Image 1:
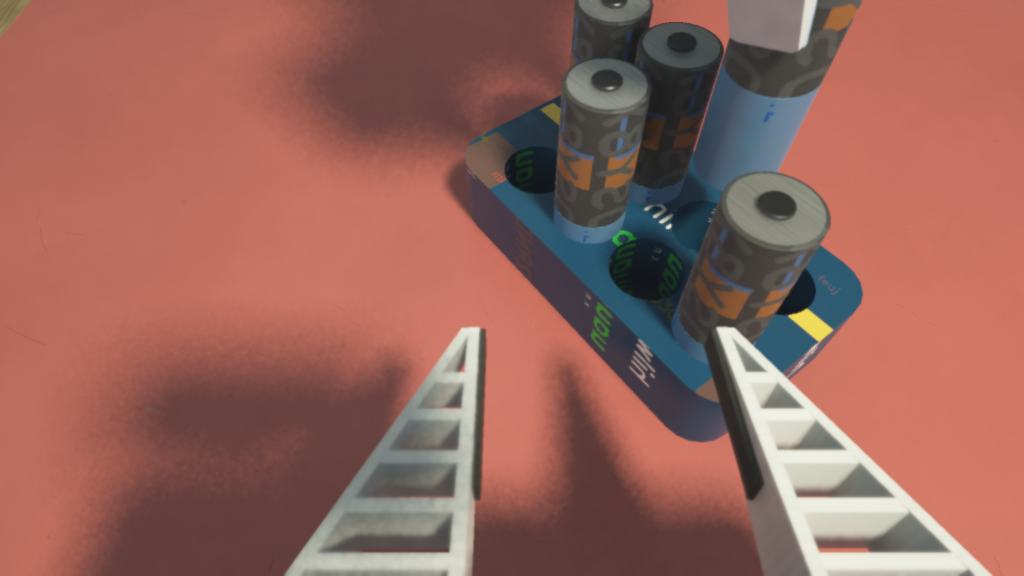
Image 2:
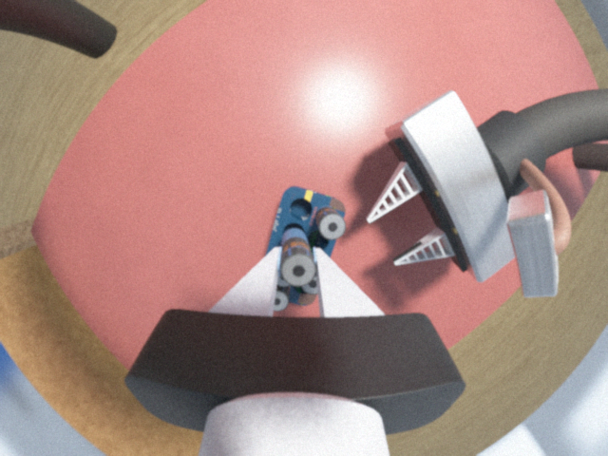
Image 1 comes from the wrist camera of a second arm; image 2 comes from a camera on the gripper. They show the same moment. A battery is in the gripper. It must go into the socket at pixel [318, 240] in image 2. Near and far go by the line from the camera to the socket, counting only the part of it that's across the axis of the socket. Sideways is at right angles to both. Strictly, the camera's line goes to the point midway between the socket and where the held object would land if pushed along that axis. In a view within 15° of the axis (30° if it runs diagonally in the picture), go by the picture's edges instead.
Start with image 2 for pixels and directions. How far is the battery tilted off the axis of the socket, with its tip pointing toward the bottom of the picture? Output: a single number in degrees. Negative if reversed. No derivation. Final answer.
1
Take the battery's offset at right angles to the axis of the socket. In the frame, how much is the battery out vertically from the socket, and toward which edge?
7 mm, toward the top edge
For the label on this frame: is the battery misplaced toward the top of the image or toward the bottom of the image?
Top
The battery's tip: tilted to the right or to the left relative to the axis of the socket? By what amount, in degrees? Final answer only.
3° left
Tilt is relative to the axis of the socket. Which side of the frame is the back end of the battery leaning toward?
Right
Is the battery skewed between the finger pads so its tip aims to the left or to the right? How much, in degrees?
3° left
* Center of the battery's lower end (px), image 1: [734, 163]
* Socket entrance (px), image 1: [646, 268]
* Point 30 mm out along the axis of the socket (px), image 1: [668, 193]
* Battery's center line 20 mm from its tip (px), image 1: [758, 102]
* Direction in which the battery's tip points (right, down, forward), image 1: [0.04, 0.52, 0.85]
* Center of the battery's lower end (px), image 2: [294, 240]
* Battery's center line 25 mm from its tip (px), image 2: [295, 248]
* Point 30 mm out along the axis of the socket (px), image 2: [320, 249]
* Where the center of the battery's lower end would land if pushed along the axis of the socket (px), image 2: [294, 233]
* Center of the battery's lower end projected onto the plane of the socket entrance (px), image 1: [708, 230]
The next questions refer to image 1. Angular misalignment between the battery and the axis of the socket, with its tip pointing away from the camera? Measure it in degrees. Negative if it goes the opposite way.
3
